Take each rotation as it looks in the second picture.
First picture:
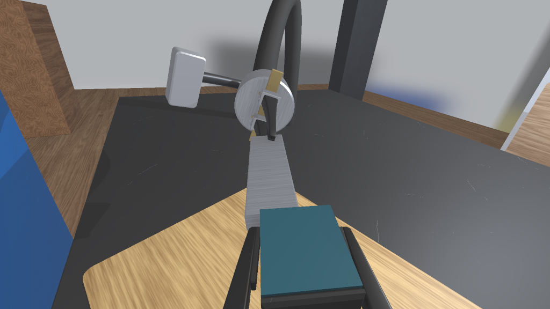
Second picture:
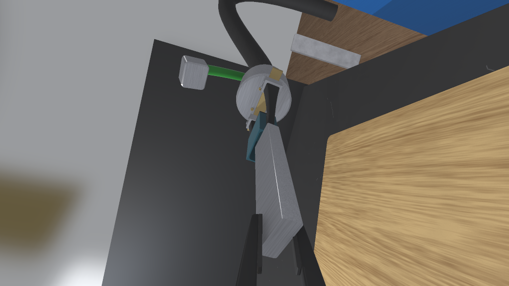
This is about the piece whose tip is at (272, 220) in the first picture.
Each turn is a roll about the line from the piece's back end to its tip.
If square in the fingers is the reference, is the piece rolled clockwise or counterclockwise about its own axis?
Clockwise

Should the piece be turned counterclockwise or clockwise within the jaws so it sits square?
Counterclockwise

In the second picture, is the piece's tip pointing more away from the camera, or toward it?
Away
